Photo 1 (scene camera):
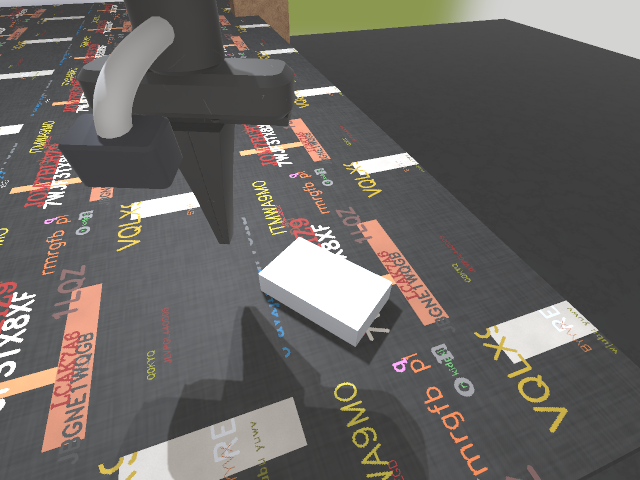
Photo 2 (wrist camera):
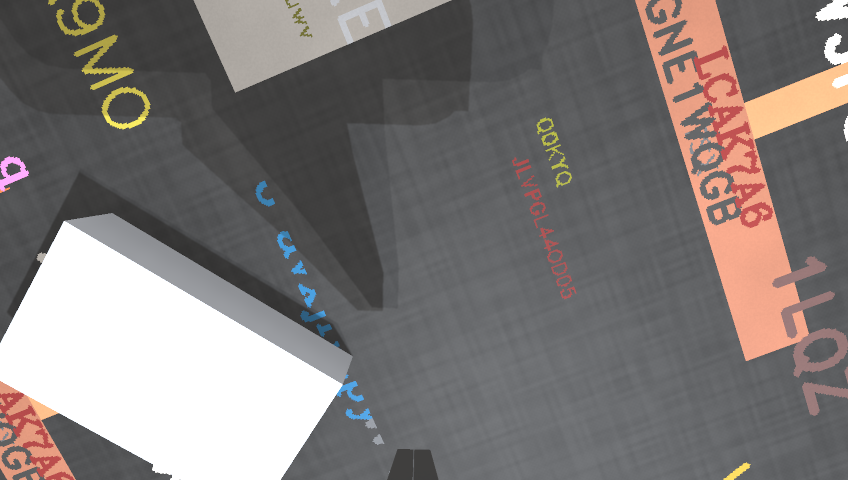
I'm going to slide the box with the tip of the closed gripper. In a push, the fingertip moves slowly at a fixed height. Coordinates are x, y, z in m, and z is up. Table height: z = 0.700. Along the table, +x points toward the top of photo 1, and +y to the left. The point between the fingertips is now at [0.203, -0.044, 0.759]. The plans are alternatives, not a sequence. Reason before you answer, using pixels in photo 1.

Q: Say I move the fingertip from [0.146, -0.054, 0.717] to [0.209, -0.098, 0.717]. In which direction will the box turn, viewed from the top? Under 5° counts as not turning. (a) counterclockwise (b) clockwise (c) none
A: Center of mass: [324, 286]
Path: [234, 322] to [290, 267]
Looking along the push, its line passes 0.037 m left of the center of mass.
Pushing on the left turns it clockwise.
Answer: b

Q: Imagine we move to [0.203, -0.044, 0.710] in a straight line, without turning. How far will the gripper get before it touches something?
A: Path of the gripper's tip: [226, 239] to [235, 276]
Height above the table: 0.059 m to 0.010 m
Nothing is in the way.
Answer: All the way

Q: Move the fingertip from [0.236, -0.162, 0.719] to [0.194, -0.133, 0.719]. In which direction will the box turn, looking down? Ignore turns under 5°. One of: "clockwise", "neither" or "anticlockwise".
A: Center of mass: [324, 286]
Path: [355, 247] to [327, 278]
The line of the push goes through the center of mass.
That leaves almost no lever to turn it.
Answer: neither

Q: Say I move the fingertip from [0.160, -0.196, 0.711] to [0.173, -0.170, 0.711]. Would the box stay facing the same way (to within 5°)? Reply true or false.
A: Center of mass: [324, 286]
Path: [399, 314] to [368, 302]
Looking along the push, its line passes 0.002 m right of the center of mass.
That leaves almost no lever to turn it.
Answer: true

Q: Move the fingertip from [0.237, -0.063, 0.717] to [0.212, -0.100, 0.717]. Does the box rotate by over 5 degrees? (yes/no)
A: Center of mass: [324, 286]
Path: [257, 246] to [292, 265]
The line of the push goes through the center of mass.
That leaves almost no lever to turn it.
Answer: no
